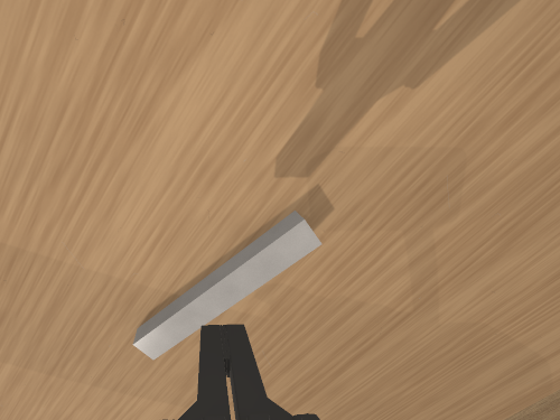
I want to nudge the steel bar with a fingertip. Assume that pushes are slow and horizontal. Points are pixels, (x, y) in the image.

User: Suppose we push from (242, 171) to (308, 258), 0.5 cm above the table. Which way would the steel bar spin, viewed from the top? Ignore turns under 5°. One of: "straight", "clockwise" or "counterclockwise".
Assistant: clockwise
